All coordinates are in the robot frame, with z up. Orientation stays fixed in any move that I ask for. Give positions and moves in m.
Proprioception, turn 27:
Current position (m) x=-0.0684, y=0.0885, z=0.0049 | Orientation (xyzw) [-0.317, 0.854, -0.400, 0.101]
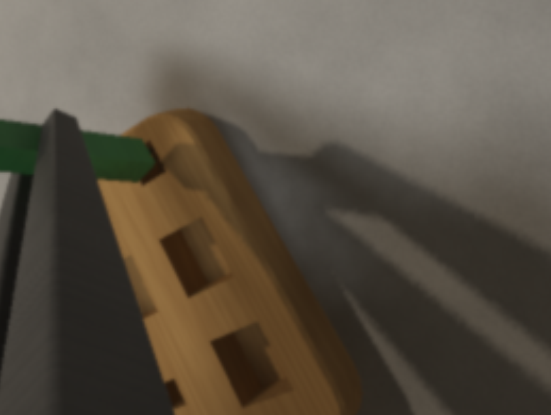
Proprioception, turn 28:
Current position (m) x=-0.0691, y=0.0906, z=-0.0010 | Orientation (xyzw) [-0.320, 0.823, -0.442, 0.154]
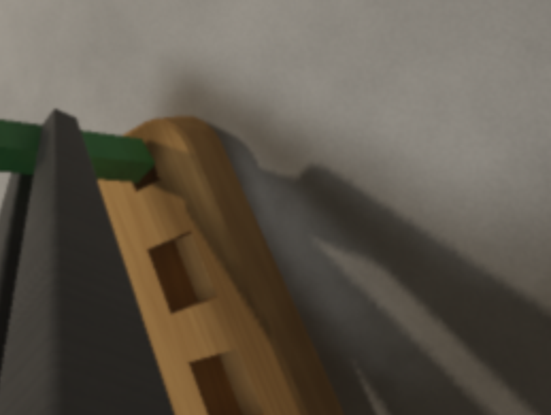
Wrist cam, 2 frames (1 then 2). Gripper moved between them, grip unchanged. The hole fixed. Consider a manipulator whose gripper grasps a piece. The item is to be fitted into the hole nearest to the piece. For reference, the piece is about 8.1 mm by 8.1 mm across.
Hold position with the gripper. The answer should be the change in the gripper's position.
x=0.0000, y=0.0000, z=0.0000
